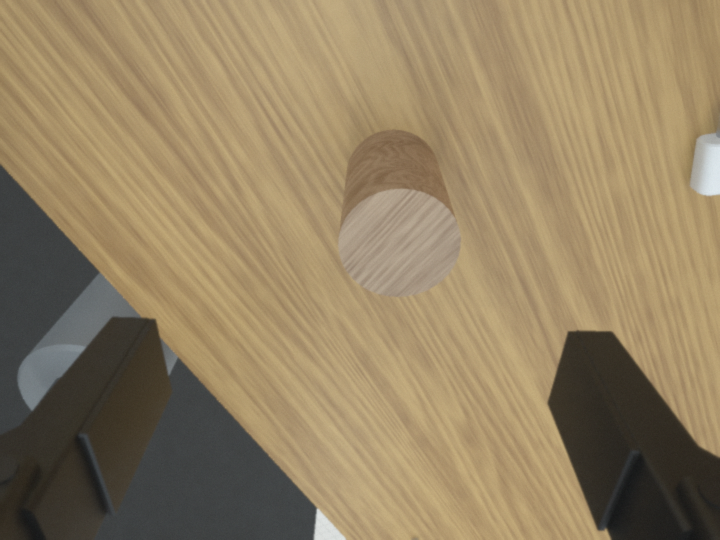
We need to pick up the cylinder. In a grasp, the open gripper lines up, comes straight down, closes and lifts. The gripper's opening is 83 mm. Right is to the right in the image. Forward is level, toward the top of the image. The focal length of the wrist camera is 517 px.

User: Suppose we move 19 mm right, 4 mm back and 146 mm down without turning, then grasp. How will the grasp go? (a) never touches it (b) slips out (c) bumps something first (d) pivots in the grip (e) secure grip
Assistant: b

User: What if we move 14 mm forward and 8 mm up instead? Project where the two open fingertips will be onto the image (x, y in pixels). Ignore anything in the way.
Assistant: [135, 328] and [584, 341]

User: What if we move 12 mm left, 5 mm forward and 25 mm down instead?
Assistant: [147, 273] and [481, 283]

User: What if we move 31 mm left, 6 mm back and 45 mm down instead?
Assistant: [114, 269] and [397, 277]

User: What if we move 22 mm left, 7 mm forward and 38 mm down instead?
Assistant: [126, 241] and [434, 250]

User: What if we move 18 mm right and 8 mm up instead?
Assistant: [239, 384] and [659, 396]

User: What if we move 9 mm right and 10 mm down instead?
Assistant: [221, 326] and [583, 337]
